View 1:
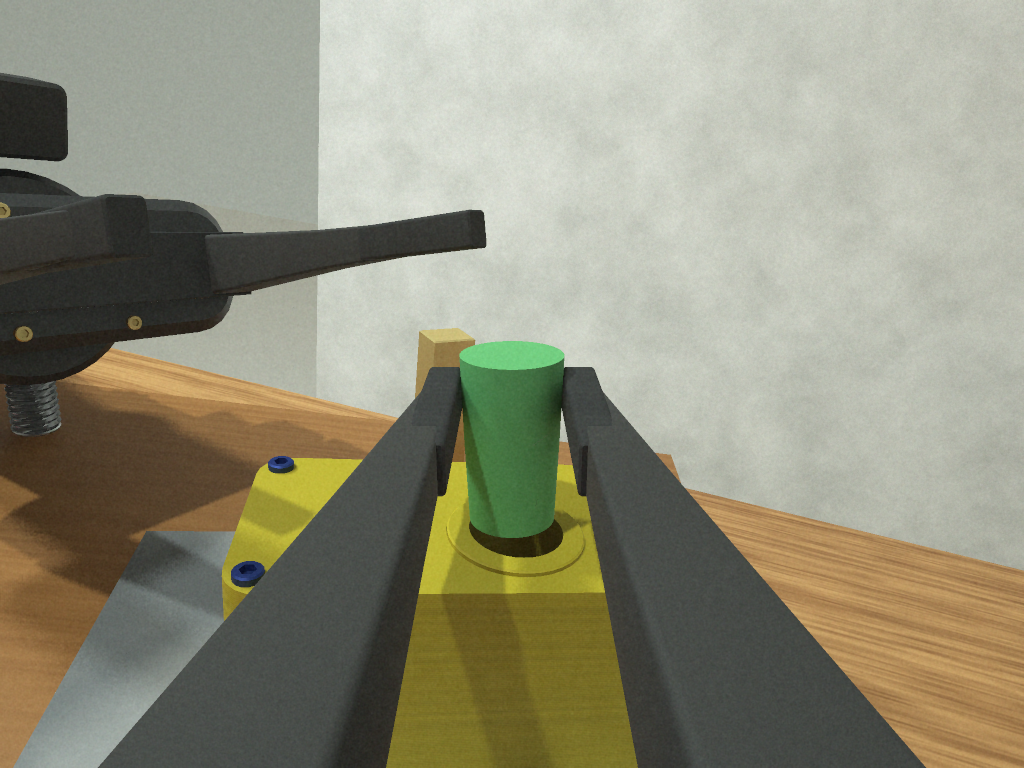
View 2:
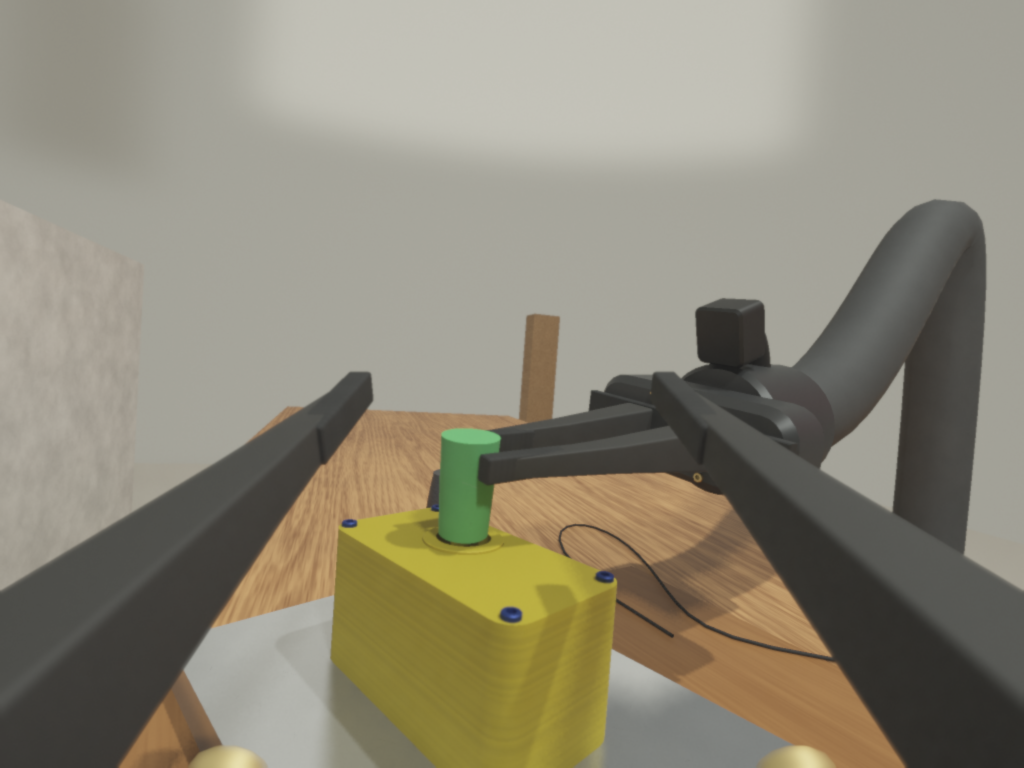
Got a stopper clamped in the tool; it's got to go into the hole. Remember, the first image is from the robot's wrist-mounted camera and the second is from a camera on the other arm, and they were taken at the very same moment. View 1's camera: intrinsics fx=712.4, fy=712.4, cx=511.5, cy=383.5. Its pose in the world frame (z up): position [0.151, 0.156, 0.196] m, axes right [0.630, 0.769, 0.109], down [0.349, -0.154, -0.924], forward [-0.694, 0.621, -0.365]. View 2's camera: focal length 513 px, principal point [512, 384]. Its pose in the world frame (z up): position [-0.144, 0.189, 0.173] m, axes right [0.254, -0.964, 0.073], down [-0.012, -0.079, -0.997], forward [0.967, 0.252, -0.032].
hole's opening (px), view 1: [516, 529]
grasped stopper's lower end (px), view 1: [511, 516]
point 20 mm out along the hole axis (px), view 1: [526, 452]
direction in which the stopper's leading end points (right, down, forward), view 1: [0.00, 0.95, 0.31]
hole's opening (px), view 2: [463, 536]
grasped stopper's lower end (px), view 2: [463, 531]
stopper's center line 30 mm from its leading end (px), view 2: [469, 458]
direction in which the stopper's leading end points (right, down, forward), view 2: [-0.09, 0.98, 0.15]
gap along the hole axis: 2.6 mm
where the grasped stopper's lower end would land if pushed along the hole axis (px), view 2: [462, 538]
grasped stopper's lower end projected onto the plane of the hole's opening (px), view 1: [510, 525]
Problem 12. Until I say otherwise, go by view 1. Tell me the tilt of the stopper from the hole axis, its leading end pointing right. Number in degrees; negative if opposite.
6
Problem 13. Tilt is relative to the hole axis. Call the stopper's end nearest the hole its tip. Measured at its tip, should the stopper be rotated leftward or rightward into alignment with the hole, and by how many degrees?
Leftward, 6°
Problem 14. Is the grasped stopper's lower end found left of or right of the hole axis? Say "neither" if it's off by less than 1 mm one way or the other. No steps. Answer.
left
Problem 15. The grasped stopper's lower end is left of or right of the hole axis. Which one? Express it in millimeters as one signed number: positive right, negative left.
-1.4
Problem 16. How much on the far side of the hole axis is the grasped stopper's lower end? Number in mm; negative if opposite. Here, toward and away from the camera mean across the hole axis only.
1.1
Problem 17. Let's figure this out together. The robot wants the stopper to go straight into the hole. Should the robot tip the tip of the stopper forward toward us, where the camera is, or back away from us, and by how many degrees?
Back away from us, 3 degrees.
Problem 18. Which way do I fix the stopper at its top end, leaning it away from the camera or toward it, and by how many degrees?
Toward the camera, 3°
